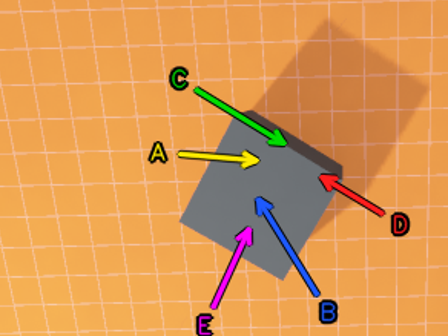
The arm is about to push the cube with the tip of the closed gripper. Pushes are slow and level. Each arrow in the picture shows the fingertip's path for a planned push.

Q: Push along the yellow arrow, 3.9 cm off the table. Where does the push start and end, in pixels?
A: From (180, 154) to (256, 160)

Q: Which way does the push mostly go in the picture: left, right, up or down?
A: right

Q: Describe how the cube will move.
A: It slides, and turns clockwise by about 15° (seen from above).
